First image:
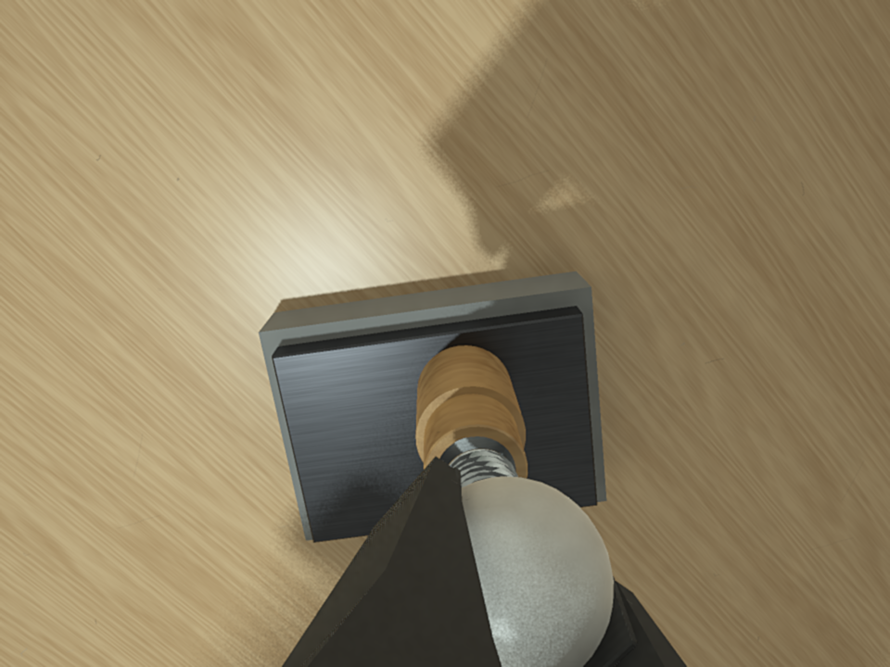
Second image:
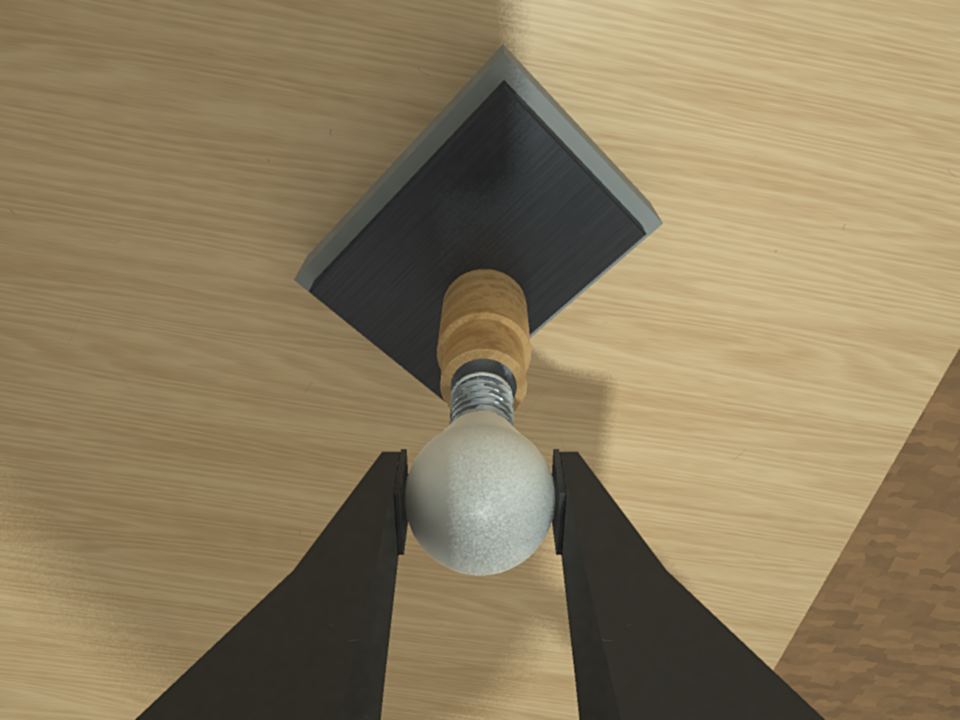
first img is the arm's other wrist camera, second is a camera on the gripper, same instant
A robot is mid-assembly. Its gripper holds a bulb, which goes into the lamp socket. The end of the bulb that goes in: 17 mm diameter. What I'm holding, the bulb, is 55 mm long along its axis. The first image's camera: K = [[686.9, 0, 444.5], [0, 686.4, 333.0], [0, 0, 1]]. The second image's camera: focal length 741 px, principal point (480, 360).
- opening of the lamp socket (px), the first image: (475, 472)
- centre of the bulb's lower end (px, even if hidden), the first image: (478, 481)
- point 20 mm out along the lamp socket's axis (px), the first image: (482, 522)
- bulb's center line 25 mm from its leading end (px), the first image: (497, 541)
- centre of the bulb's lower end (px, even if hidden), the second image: (482, 395)
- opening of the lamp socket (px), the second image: (483, 387)
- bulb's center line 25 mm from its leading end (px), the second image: (480, 459)
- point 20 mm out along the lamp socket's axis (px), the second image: (483, 429)
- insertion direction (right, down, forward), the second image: [0.01, -0.50, 0.87]
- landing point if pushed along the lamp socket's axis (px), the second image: (482, 387)
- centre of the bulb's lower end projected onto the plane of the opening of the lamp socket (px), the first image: (477, 473)
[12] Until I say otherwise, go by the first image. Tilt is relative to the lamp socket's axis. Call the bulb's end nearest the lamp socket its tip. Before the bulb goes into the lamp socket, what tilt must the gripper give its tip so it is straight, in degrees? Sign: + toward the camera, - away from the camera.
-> +4°
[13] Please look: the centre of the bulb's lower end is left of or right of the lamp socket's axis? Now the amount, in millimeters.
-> 0.4 mm right
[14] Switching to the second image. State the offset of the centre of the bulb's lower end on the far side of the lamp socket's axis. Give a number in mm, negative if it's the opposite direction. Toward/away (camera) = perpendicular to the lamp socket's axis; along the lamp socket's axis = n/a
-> 0.2
